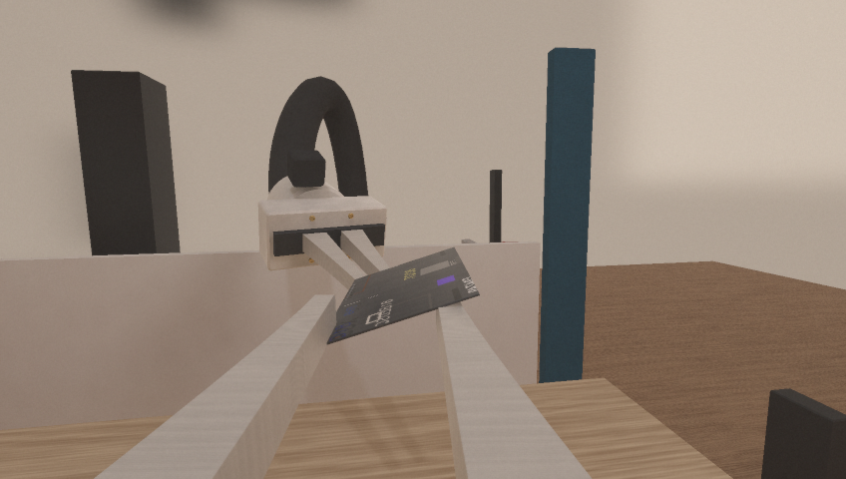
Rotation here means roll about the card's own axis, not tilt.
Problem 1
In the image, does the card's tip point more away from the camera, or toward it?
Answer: Away

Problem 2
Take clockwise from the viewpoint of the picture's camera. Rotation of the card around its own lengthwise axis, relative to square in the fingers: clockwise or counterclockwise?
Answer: Counterclockwise
